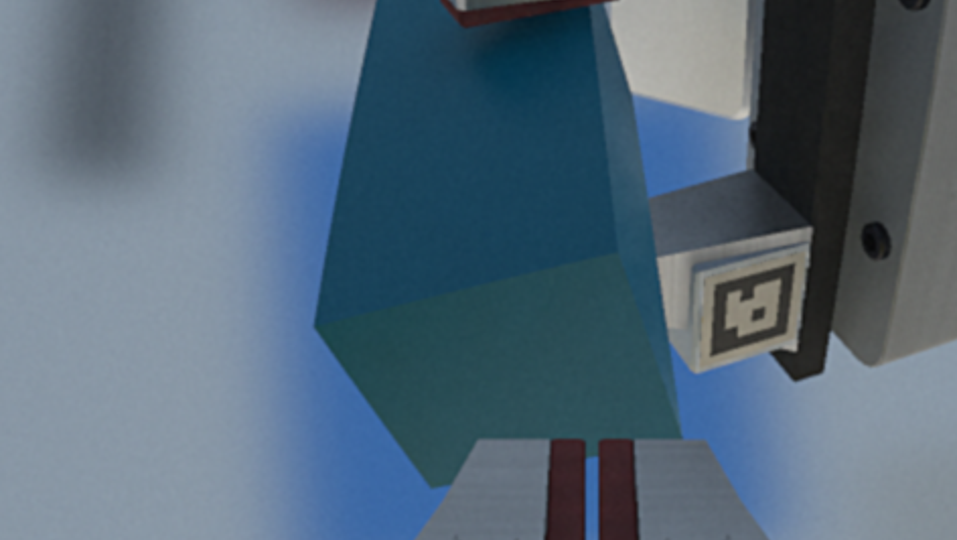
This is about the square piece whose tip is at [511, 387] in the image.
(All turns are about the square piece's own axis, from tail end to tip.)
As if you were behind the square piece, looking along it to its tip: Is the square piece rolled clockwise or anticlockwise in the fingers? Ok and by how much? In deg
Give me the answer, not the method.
Clockwise, 14°

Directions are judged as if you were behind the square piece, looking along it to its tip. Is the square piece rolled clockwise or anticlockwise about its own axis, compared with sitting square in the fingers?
Clockwise

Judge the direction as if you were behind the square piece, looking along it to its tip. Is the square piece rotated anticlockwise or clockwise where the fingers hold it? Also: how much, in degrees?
Clockwise, 14°
